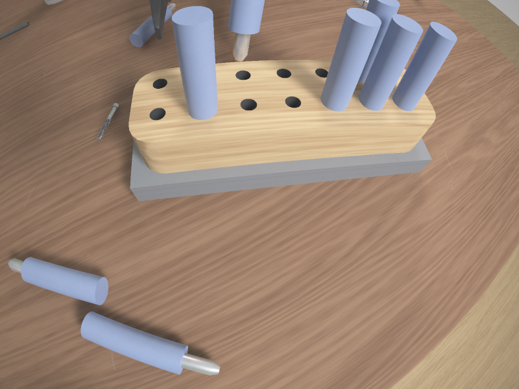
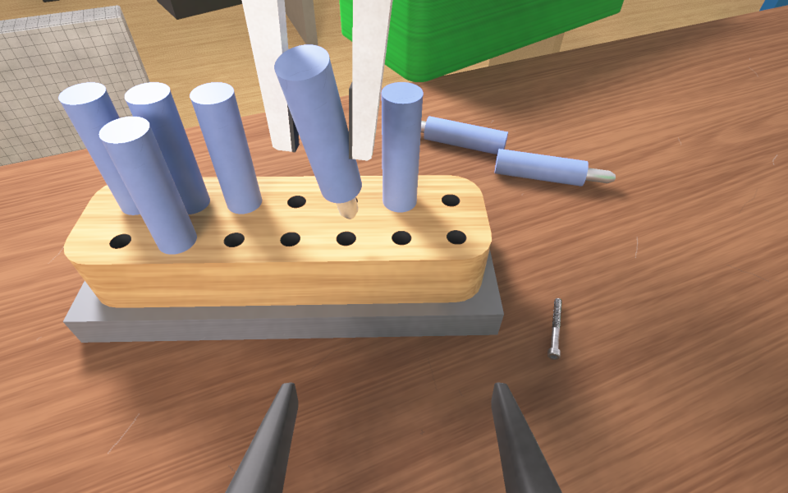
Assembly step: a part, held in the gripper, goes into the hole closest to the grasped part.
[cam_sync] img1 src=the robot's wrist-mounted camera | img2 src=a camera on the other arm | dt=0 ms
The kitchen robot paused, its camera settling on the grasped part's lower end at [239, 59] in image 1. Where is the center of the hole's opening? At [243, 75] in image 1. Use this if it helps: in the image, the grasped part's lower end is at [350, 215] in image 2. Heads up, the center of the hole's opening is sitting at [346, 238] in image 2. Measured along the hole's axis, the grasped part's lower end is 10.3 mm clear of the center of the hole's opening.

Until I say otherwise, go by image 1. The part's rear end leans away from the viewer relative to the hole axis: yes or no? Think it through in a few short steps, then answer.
If it were straight, the part would be seen about 52° from end-on
It's seen about 63° from end-on
Its rear end leans 63 - 52 = 11° away from the viewer, so its leading end points toward the viewer
So: Yes
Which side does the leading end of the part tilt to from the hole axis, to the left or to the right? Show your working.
Leading end at [239, 59]
20 mm back along its center line: [245, 17]
If it were straight, that would be at [240, 21]
The difference has a component of 5.1 px to the right
At about 2.53 px/mm, that's 5.1 / 2.53 = 2.0 mm
Its rear end leans asin(2.0 / 20) = 6° that way, so its leading end points to the left
So: Left
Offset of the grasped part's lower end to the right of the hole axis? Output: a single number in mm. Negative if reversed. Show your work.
Leading end at [239, 59], hole at [243, 75]
Gap along the axis ≈ 10.3 mm
Pushed straight in, it lands at [238, 76]
Its miss has a component of 4.2 px to the left
Scale that way ≈ 2.16 px/mm
Offset = 4.2 / 2.16 = 1.9 mm
So: -1.9
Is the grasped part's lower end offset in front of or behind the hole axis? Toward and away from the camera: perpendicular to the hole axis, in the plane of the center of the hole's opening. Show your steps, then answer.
Image 1: leading end at [239, 59], hole at [243, 75]
Image 2: leading end at [350, 215], hole at [346, 238]
Let g be the gap along the axis, d the offset away from image 1's camera, and s the offset to the right in image 1
s ≈ -1.9 mm
In image 1 it looks 7.0 mm out along the axis: 0.76 g + 0.65 d + 0.01 s = 7.0
In image 2 it looks 7.7 mm out along the axis: 0.69 g - 0.7 d + 0.17 s = 7.7
Solving: g = 10.3 mm, d = -1.3 mm
So: In front
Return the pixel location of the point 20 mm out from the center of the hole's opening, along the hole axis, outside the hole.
[244, 40]
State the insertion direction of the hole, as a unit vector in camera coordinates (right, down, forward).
[-0.05, 0.44, 0.90]
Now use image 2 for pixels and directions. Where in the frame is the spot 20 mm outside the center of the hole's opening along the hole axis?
[342, 195]
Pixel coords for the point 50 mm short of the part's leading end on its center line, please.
[312, 96]
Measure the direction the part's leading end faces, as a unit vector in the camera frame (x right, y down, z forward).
[0.10, 0.53, 0.84]
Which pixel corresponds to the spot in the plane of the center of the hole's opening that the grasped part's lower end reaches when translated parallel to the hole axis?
[352, 236]
